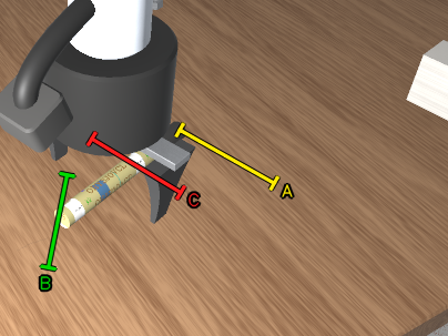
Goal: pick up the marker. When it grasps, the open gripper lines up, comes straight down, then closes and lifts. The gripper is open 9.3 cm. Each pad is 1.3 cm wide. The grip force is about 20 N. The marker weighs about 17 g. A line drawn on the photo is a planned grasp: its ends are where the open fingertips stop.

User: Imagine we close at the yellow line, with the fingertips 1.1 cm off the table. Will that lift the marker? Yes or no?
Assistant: No
